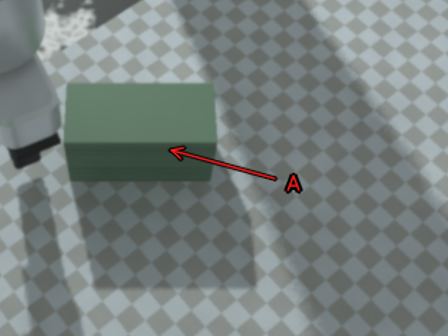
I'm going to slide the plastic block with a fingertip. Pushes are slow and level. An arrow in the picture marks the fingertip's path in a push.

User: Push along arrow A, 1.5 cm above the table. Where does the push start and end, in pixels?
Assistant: From [275, 178] to [171, 150]

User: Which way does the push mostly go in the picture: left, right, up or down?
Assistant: left

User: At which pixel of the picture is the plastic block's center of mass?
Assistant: [140, 133]

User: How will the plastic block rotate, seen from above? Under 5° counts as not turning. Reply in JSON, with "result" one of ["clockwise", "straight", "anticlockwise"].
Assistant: {"result": "straight"}
